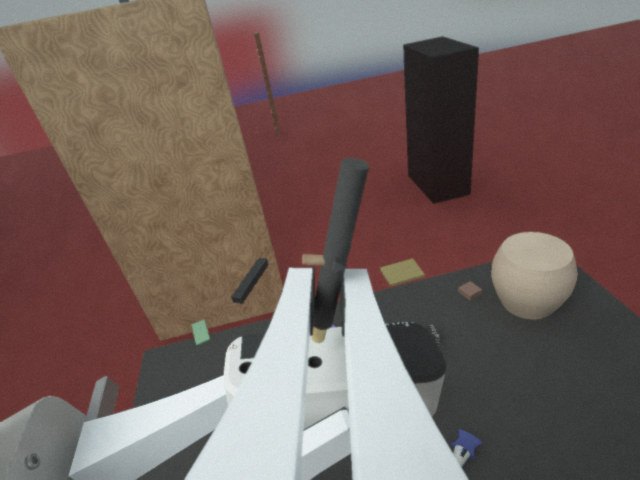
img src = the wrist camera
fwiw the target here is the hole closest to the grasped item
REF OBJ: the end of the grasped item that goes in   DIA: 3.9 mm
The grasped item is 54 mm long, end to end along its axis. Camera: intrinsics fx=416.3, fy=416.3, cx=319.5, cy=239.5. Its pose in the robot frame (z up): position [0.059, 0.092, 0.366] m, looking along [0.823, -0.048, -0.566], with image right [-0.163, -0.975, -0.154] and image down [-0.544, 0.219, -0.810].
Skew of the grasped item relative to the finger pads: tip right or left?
left
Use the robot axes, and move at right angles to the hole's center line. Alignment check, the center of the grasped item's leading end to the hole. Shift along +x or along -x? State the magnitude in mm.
-x, 2.4 mm
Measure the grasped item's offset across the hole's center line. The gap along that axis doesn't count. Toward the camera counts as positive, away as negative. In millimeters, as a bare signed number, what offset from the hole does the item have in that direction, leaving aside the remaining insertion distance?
-2.6
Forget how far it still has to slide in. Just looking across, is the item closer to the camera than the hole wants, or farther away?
farther away
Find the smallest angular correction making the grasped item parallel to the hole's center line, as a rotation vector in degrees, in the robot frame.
[-9, 2, 1]
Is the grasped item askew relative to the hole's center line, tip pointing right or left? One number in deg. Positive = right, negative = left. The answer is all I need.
-8.7
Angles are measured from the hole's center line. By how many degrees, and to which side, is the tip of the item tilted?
8.7° to the left
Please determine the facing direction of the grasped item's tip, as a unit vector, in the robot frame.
[0.02, 0.30, -0.95]
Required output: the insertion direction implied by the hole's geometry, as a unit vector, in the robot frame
[-0.02, 0.16, -0.99]
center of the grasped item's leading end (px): (317, 338)
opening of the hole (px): (314, 362)
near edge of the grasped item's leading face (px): (318, 343)
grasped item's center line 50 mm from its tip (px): (352, 178)
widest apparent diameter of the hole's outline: 15 px
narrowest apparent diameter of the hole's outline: 11 px
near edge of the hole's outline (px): (314, 367)
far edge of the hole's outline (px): (314, 356)
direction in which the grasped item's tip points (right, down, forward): [-0.15, 0.83, 0.54]
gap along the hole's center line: 6.9 mm
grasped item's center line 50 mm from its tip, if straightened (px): (317, 175)
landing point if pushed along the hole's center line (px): (318, 355)
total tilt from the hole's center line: 8.8°
